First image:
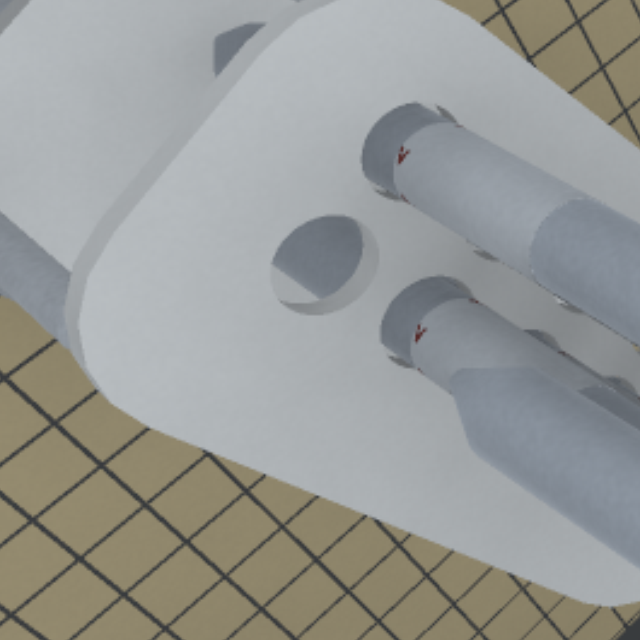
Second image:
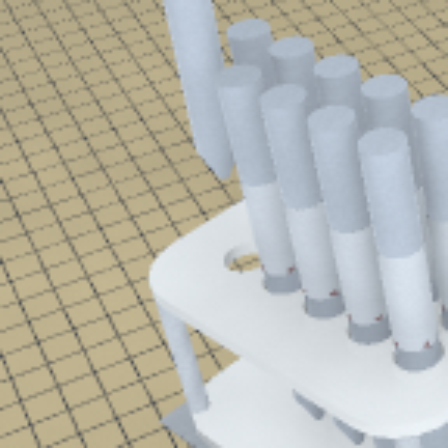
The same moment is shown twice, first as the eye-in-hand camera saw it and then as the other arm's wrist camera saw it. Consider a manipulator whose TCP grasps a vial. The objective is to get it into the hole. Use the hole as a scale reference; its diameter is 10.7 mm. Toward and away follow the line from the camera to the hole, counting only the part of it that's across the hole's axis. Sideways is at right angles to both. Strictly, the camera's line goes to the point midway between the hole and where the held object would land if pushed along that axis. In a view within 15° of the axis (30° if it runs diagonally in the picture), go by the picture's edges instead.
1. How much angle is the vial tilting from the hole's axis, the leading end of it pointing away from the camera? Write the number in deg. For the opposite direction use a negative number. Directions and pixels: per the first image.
-2

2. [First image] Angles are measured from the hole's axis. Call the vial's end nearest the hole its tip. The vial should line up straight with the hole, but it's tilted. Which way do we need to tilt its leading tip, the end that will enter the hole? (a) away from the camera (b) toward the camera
a

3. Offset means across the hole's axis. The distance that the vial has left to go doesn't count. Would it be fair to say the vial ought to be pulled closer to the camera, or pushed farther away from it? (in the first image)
pulled

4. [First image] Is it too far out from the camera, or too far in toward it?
Too far out from the camera, 2.2 mm.

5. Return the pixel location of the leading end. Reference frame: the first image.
(461, 379)

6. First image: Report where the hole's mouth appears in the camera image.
(326, 265)

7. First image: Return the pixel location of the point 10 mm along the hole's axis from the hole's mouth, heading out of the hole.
(375, 300)

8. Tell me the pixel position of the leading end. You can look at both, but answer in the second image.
(224, 176)

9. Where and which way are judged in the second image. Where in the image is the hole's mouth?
(246, 256)

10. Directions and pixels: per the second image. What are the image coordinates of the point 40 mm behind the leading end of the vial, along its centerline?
(190, 15)

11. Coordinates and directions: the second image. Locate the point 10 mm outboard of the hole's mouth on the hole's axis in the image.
(238, 222)

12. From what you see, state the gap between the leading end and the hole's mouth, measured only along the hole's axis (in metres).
0.0246 m

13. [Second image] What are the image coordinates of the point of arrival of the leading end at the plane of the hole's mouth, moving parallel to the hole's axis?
(247, 263)

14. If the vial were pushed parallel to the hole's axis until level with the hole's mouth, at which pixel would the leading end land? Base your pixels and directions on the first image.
(332, 287)

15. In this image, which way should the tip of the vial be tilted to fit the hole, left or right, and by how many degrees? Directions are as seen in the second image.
Right, 2 degrees

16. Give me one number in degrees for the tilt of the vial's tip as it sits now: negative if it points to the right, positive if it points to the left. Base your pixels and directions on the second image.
+2°
